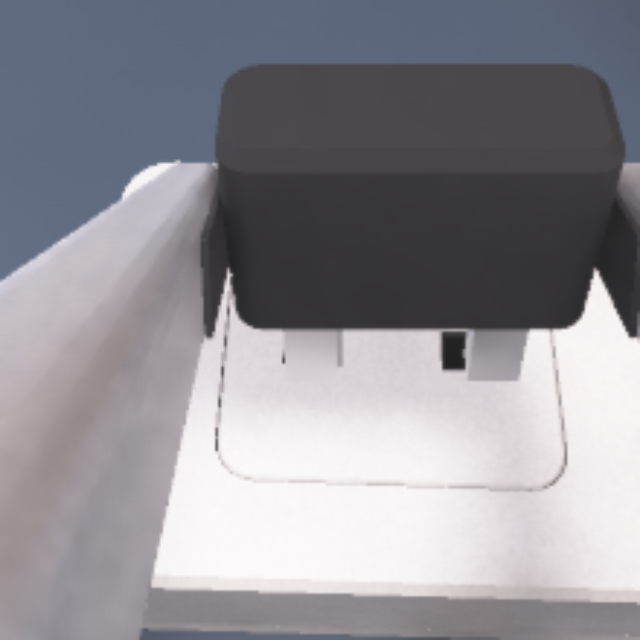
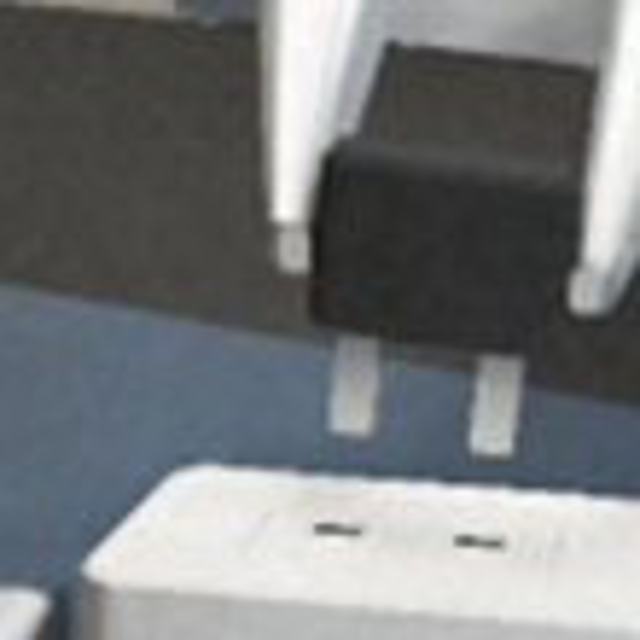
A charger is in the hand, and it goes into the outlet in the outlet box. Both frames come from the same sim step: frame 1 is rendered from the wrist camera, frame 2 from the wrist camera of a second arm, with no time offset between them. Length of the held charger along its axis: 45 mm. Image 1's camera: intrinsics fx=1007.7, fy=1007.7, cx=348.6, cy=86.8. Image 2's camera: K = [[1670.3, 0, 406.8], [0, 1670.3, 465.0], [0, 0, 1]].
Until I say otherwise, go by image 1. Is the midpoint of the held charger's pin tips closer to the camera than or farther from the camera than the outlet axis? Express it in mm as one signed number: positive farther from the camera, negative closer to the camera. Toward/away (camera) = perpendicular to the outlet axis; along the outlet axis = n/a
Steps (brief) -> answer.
Image 1: tip at (401, 368), outlet at (391, 348)
Image 2: tip at (421, 438), outlet at (408, 536)
Let g be the gap along the axis, d the offset away from image 1's camera, and s the offset to the right in image 1
s ≈ 2.0 mm
In image 1 it looks -2.1 mm out along the axis: 0.42 g + 0.91 d - 0.01 s = -2.1
In image 2 it looks 15.3 mm out along the axis: 0.96 g - 0.27 d + 0.1 s = 15.3
Solving: g = 13.4 mm, d = -8.4 mm
Answer: -8.4
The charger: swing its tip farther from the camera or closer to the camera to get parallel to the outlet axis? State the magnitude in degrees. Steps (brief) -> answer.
If it were straight, the charger would be seen about 24° from end-on
It's seen about 32° from end-on
Its back end leans 32 - 24 = 8° farther from the camera, so its tip points closer to the camera
Answer: 8° farther
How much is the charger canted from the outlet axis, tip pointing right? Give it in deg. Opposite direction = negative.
6
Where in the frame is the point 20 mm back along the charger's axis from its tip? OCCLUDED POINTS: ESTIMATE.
(408, 268)
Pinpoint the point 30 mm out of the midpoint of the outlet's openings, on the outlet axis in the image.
(418, 240)
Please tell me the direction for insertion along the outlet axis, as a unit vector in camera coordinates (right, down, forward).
[-0.07, 0.62, 0.78]
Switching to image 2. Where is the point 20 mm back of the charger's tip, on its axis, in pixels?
(435, 318)
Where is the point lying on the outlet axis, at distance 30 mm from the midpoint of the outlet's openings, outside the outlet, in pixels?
(418, 343)
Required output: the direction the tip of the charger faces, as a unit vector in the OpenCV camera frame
[-0.10, 0.91, 0.41]
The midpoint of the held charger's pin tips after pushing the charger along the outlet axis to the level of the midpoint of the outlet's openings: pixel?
(416, 521)
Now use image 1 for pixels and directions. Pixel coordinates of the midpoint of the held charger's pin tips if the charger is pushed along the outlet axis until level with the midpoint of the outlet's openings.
(390, 409)
